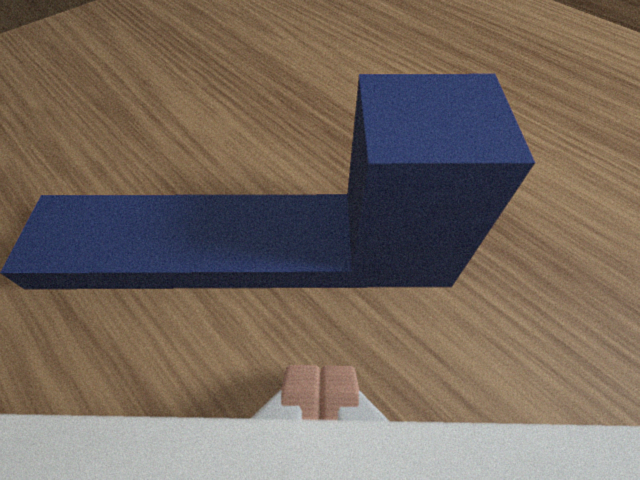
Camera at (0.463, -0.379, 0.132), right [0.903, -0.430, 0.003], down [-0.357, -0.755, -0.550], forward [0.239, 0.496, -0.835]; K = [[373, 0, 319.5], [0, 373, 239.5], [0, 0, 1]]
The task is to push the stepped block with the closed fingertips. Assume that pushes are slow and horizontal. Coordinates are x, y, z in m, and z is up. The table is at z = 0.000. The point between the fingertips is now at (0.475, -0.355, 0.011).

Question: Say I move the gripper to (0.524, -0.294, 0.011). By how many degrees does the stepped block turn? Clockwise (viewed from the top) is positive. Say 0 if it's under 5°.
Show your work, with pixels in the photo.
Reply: The push goes from (320, 382) to (360, 194).
In the photo, it goes mostly up.
The center of mass is at (318, 214). Projected to the push's height, it's at (318, 233).
The push's line passes right of the center of mass.
Pushing up, right of the center of mass, turns it counterclockwise.
Answer: -19
